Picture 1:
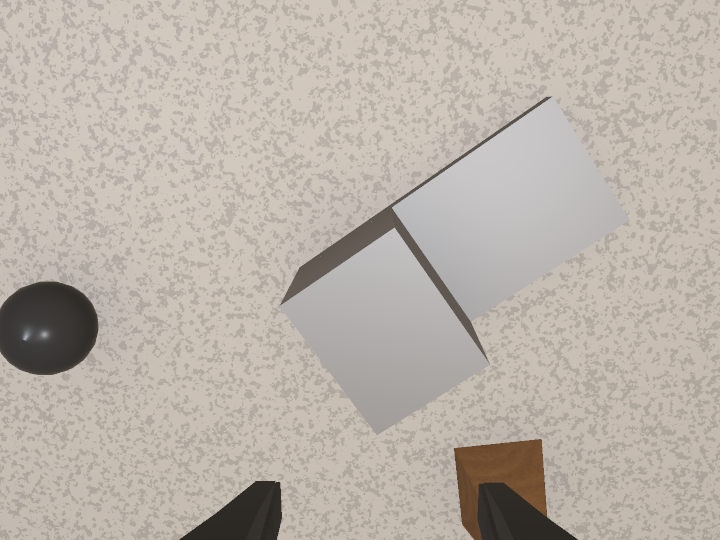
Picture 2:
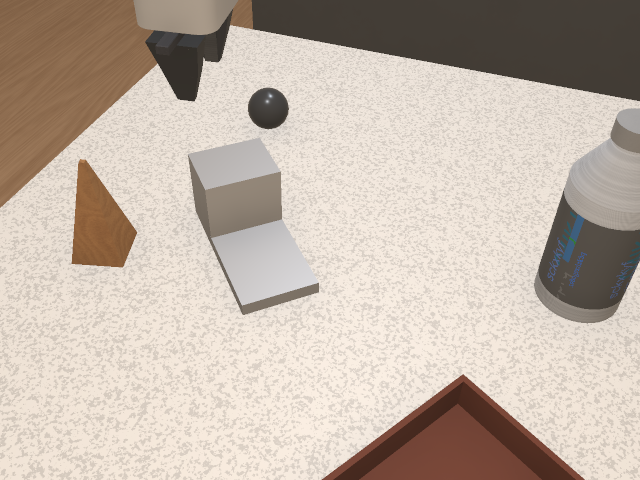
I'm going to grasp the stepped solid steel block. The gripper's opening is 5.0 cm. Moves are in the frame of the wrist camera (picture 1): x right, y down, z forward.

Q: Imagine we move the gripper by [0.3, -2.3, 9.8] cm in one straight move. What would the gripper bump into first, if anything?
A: The stepped solid steel block

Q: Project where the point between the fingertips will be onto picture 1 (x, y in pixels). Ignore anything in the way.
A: [378, 356]

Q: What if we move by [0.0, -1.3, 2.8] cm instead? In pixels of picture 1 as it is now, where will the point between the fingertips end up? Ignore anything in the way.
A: [376, 422]

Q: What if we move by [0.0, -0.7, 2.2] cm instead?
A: [376, 448]

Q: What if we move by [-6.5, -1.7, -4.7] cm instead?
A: [28, 502]
